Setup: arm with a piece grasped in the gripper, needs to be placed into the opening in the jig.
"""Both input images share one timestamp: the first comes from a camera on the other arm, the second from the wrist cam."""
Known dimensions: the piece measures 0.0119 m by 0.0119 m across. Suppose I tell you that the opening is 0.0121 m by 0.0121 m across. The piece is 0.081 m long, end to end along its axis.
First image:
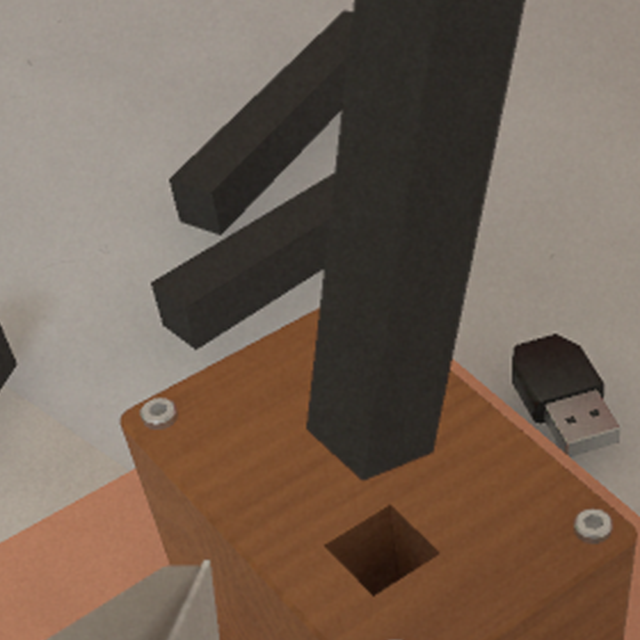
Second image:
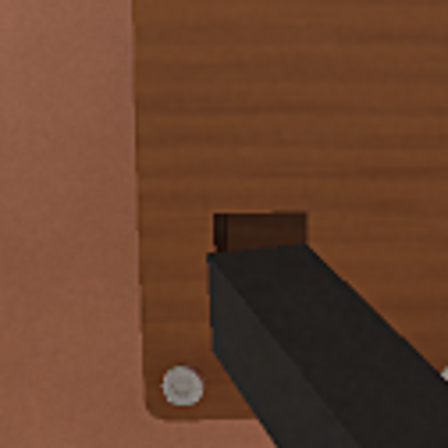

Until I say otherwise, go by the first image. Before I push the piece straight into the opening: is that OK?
No. Swing the piece's tail end 13° left and 7° toward the camera, pivoting on its tip. Move the piece 1 mm toward the camera. Then guide it straight in.
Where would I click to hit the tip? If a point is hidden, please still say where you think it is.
x=370, y=441
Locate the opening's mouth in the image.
x=382, y=549
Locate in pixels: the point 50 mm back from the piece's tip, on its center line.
x=430, y=56
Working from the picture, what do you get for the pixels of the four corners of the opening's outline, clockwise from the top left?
x=323, y=545, x=390, y=504, x=441, y=553, x=373, y=596
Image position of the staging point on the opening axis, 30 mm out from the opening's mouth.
x=362, y=397
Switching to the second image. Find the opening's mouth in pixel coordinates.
x=261, y=258
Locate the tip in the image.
x=258, y=297
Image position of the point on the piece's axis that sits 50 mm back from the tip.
x=375, y=438
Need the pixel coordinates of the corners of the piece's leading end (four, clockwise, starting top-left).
x=206, y=253, x=305, y=243, x=309, y=339, x=212, y=350
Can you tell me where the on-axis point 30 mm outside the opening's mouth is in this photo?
x=250, y=320
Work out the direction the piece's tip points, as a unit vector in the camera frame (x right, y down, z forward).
[-0.30, -0.41, 0.86]
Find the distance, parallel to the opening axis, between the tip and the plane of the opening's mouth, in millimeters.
21 mm
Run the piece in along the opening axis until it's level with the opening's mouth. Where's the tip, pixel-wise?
x=265, y=254
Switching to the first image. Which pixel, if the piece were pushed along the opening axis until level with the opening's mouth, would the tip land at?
x=383, y=545
